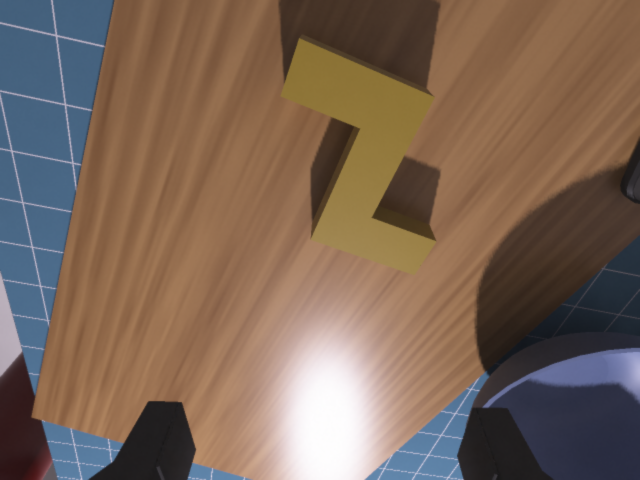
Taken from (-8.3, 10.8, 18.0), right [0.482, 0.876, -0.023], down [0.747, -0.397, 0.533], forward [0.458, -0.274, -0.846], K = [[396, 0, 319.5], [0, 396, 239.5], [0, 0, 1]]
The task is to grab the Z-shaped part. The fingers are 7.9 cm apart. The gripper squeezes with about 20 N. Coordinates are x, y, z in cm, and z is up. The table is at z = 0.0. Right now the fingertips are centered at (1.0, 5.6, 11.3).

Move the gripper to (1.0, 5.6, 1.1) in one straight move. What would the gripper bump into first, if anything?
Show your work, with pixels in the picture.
Path of the gripper's tip: (325, 429) to (328, 240)
Height above the table: 11.3 cm to 1.1 cm
After 9.8 cm, a finger hits the Z-shaped part at (410, 231).
Answer: The Z-shaped part
